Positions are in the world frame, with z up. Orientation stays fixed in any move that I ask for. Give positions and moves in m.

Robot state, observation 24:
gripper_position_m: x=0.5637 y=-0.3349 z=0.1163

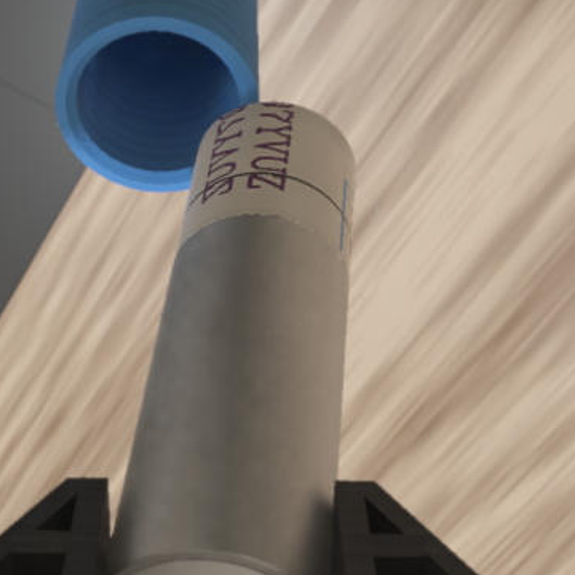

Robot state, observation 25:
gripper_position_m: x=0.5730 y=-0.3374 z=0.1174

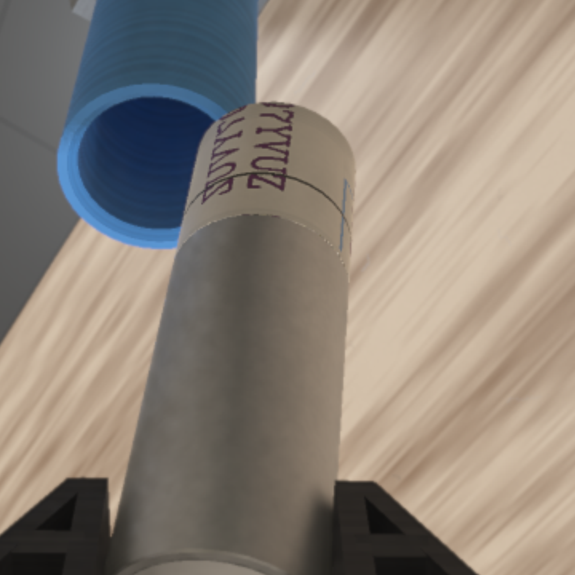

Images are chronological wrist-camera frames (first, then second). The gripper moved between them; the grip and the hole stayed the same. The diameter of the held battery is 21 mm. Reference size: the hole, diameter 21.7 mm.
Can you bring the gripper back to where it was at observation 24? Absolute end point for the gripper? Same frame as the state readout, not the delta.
x=0.5637 y=-0.3349 z=0.1163

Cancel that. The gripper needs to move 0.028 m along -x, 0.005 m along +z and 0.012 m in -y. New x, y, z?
x=0.5450 y=-0.3494 z=0.1224
